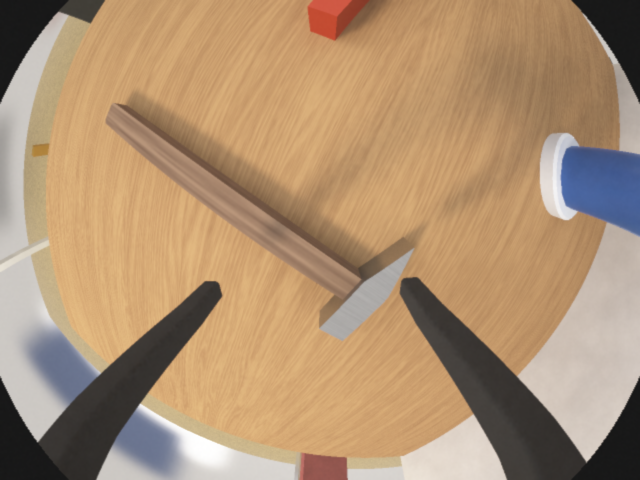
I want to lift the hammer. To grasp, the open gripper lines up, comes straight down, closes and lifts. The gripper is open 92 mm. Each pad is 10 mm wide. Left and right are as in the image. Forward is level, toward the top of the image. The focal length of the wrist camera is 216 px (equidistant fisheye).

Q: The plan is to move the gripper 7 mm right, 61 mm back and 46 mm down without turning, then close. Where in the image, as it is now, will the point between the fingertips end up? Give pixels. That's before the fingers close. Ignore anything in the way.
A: (322, 324)

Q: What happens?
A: A finger catches its edge, and pushes it aside.

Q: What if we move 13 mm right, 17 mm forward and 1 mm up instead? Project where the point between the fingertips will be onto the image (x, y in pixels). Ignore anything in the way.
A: (335, 259)

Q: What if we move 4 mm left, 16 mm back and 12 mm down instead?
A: (302, 304)
